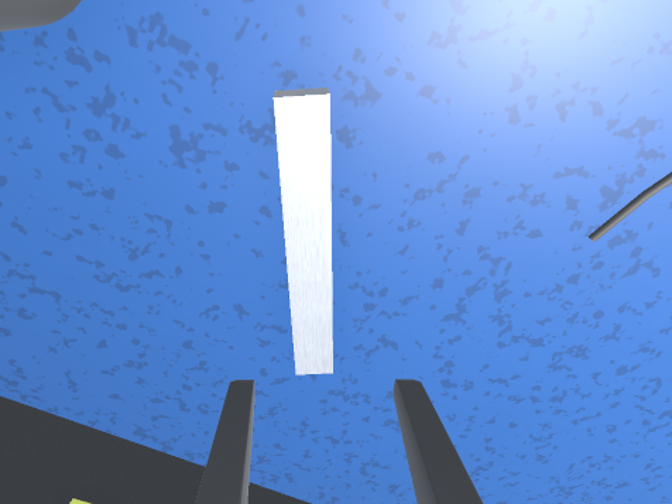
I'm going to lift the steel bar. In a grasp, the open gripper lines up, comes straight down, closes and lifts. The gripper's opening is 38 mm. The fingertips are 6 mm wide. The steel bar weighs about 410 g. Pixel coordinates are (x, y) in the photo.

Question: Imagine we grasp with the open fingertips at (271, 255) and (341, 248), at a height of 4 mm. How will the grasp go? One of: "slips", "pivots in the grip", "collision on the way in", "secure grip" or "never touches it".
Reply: secure grip
